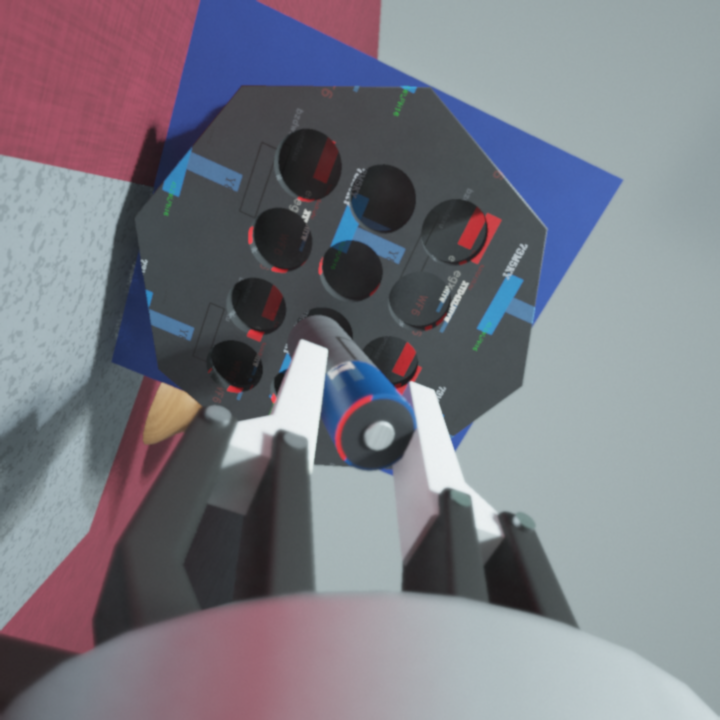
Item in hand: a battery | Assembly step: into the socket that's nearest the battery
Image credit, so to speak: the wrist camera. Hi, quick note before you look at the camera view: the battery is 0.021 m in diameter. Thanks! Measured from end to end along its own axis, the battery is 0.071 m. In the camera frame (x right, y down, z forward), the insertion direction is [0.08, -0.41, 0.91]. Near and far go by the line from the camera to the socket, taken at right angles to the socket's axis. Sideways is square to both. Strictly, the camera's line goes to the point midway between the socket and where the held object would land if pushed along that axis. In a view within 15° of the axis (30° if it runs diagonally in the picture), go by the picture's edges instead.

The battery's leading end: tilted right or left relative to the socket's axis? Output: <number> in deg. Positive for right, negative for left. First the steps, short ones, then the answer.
Leading end at [315, 343]
50 mm back along its center line: [354, 400]
If it were straight, that would be at [288, 412]
The difference has a component of 57.6 px right
At about 3.64 px/mm, that's 57.6 / 3.64 = 15.8 mm
Its back end leans asin(15.8 / 50) = 18° that way, so its leading end points left
So: -18
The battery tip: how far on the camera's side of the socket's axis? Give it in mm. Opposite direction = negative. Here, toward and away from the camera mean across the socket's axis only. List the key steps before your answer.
Leading end at [315, 343], socket at [323, 335]
Gap along the axis ≈ 14.1 mm
Pushed straight in, it lands at [321, 329]
Its miss has a component of 5.3 px closer to the camera
Scale that way ≈ 2.4 px/mm
Offset = 5.3 / 2.4 = 2.2 mm
So: 2.2
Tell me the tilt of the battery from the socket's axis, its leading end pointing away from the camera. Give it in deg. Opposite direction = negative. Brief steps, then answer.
Leading end at [315, 343]
50 mm back along its center line: [354, 400]
If it were straight, that would be at [288, 412]
The difference has a component of 28.5 px closer to the camera
At about 3.16 px/mm, that's 28.5 / 3.16 = 9.0 mm
Its back end leans asin(9.0 / 50) = 10° that way, so its leading end points farther from the camera
So: 10
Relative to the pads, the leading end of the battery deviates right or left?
left
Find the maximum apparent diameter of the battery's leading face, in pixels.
58 px
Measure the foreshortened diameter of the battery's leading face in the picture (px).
54 px
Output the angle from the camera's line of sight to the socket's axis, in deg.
23 degrees
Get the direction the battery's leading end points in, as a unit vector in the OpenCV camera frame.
[-0.29, -0.35, 0.89]
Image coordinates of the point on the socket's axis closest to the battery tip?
[317, 350]
